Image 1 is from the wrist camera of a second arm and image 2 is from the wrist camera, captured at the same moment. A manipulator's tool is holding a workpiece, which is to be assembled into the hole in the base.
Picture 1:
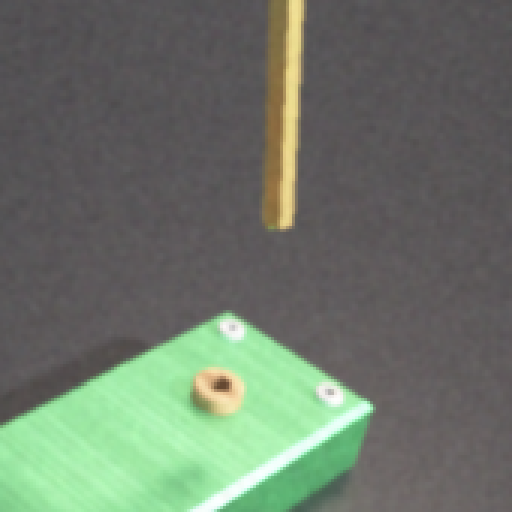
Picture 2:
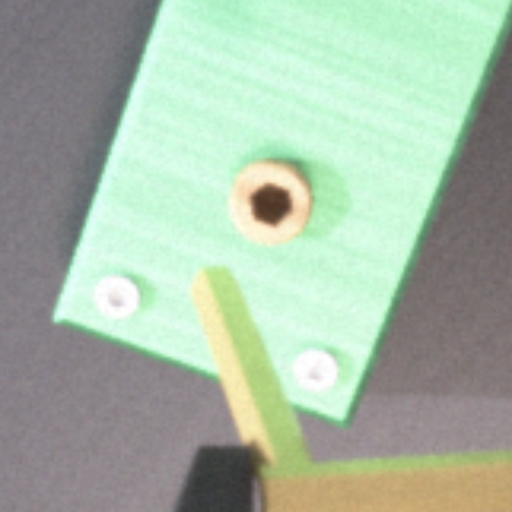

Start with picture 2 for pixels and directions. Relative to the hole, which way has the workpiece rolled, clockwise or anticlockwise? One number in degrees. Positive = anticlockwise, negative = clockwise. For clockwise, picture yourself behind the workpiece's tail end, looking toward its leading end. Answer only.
+21

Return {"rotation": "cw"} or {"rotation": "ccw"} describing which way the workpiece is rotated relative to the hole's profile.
{"rotation": "ccw"}

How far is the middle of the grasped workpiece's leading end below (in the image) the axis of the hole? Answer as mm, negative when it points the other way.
+1

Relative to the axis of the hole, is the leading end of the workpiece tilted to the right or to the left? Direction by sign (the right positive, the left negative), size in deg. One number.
-11

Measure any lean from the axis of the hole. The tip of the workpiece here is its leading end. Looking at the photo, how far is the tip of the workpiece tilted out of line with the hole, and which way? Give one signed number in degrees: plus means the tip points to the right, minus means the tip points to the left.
-11°

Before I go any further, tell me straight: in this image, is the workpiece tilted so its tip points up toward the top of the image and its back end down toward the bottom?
Yes
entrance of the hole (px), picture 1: (218, 383)
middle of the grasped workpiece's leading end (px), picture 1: (277, 224)
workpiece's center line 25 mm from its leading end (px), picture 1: (284, 37)
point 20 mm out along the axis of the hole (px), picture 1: (240, 275)
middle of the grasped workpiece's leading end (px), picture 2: (215, 286)
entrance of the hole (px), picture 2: (271, 204)
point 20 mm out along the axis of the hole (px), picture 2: (259, 250)
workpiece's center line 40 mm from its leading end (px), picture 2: (280, 454)
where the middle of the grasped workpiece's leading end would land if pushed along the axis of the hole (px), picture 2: (238, 216)
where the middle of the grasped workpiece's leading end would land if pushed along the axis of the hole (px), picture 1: (240, 386)

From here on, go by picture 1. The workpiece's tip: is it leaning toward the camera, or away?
toward
